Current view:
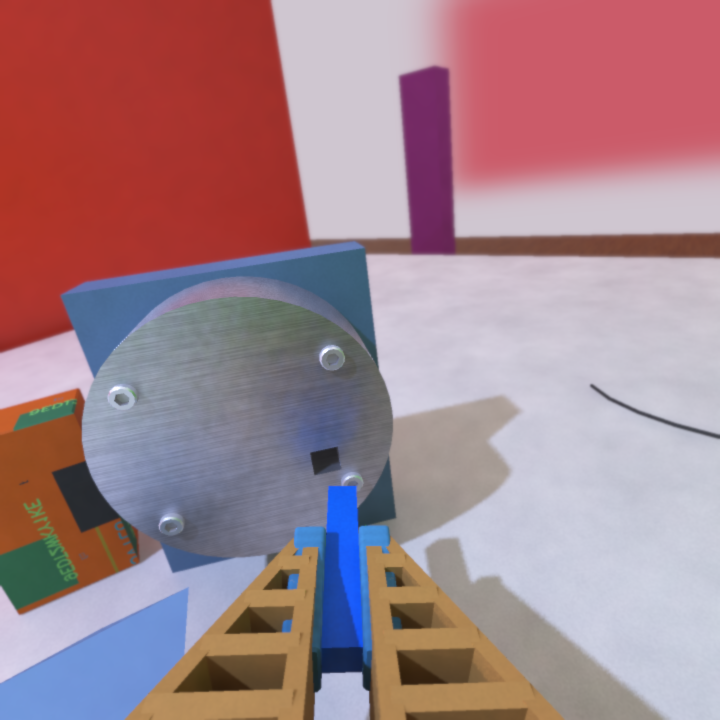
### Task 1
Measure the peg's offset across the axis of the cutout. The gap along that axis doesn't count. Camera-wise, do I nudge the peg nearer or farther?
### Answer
nearer

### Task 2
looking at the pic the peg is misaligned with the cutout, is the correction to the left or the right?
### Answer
to the left

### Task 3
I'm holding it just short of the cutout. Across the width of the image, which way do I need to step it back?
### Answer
To the left.

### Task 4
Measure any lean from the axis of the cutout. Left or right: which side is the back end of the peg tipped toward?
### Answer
Left

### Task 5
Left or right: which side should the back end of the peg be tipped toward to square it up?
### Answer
Right

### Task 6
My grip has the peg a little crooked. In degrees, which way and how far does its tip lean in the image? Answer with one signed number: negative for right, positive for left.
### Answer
-9.3°

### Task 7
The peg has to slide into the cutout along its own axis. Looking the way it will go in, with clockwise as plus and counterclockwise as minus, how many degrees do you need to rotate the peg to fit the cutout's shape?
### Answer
-7.8°
